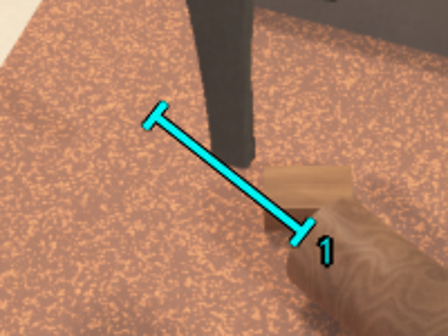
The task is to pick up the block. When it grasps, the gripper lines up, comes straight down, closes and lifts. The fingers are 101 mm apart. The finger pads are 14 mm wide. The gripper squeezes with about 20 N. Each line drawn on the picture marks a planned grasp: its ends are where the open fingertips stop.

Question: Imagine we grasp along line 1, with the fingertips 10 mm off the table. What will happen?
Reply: A finger catches its edge, and pushes it aside.
